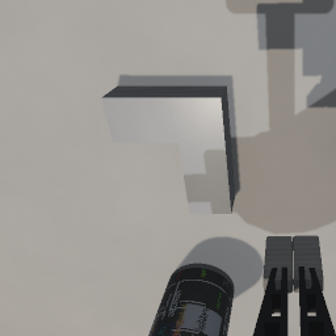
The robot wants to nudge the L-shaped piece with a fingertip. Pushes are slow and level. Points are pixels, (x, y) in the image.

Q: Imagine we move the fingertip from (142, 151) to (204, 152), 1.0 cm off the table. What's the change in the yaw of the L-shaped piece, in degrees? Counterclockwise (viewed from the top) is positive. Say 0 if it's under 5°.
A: 18
